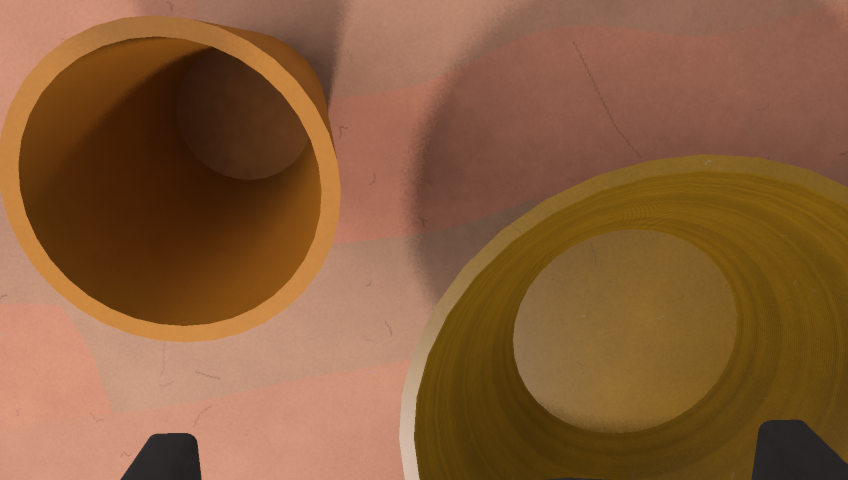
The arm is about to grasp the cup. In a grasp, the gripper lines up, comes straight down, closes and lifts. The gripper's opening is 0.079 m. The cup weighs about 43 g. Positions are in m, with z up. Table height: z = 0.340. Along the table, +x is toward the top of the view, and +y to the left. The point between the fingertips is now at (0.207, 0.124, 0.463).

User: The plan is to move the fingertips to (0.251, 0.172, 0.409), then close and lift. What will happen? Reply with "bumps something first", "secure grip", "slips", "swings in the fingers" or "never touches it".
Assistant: secure grip

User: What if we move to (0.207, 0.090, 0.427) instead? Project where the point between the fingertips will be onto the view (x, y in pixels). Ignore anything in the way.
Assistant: (643, 354)

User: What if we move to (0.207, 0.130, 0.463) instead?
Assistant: (437, 476)
